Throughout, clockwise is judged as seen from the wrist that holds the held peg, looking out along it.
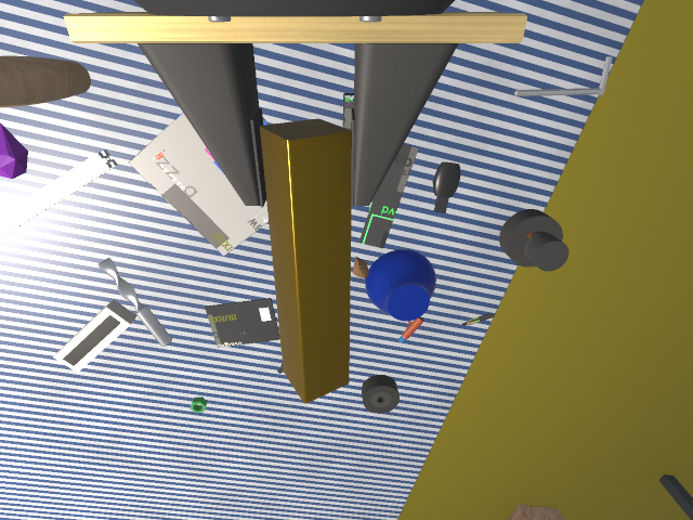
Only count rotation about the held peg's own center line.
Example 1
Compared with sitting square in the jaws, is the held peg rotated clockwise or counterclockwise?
counterclockwise
